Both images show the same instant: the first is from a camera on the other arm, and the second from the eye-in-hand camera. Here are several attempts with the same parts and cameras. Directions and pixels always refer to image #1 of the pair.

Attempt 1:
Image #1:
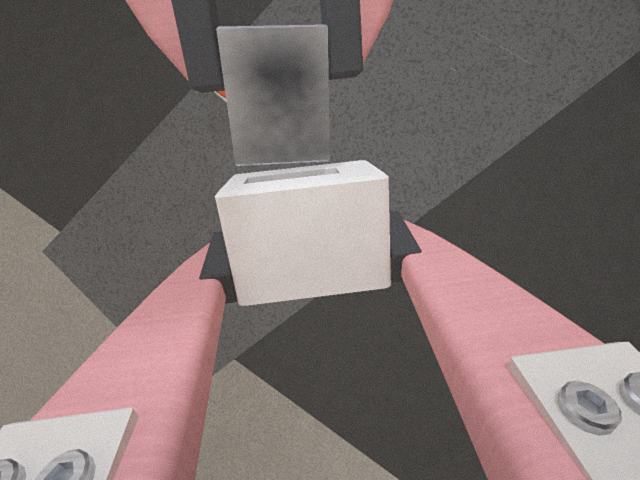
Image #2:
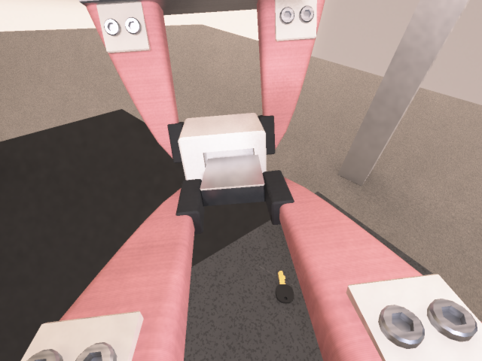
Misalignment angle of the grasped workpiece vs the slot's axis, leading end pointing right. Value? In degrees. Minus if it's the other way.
-3.5
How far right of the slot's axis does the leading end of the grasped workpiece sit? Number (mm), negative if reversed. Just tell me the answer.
-1.6
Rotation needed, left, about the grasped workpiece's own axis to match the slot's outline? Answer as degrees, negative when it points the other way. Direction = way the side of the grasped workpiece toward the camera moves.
1.0
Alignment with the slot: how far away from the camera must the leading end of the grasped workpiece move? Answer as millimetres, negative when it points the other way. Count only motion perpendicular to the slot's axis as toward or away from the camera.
-1.0
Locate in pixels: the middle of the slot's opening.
[292, 175]

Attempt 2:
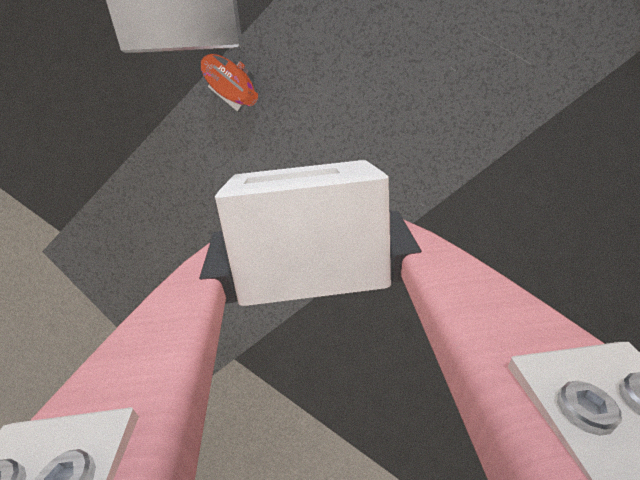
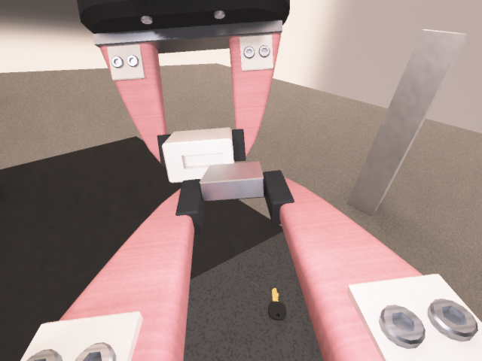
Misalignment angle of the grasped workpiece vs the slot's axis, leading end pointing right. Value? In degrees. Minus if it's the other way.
-1.2
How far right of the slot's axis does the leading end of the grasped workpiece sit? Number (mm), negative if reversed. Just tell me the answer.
-17.2
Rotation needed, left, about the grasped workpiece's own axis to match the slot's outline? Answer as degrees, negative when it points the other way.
0.9
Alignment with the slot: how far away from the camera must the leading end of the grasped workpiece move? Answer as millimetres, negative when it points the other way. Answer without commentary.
1.6
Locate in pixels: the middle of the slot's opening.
[292, 175]

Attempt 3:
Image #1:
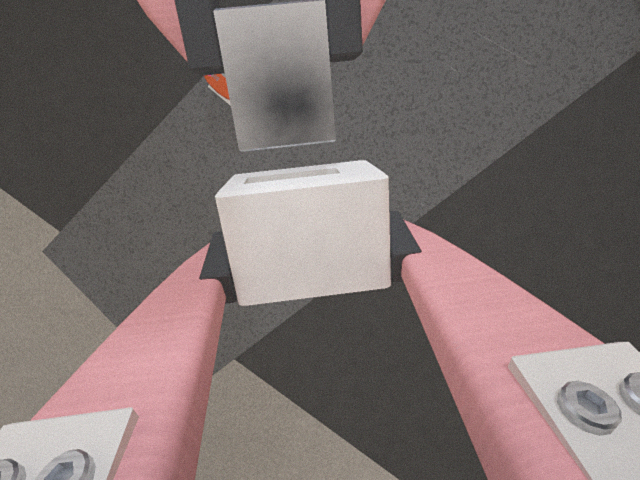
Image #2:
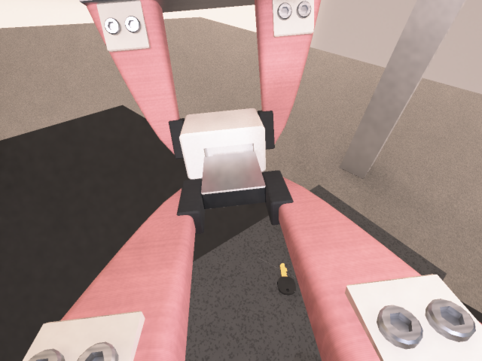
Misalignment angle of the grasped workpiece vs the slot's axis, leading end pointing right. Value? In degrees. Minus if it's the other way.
0.0
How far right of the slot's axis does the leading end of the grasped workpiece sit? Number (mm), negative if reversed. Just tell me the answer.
0.0
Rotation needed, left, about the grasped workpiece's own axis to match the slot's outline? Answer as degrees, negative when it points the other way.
0.0
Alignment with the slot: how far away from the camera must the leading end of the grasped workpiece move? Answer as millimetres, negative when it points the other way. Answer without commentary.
0.0
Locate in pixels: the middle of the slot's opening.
[292, 175]

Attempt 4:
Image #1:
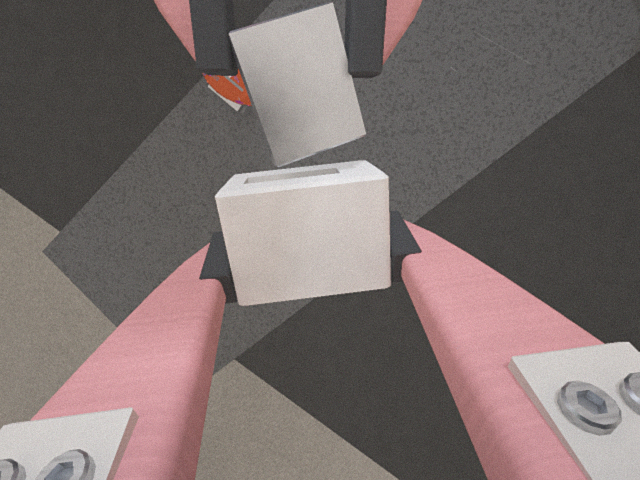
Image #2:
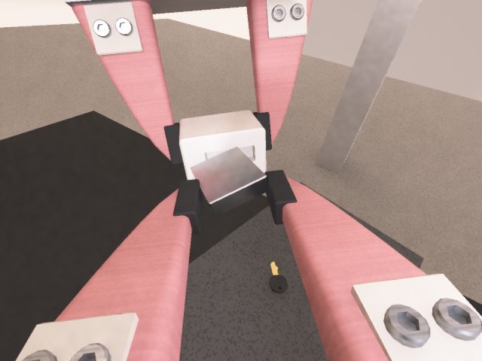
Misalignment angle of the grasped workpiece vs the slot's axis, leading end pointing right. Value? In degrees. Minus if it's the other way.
12.0
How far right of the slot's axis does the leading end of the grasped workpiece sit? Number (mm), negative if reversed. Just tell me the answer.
6.8
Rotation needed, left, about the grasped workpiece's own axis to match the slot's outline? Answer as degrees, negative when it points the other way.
10.9
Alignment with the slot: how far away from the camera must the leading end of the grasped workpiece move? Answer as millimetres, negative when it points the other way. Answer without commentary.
0.7
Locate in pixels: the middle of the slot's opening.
[292, 175]
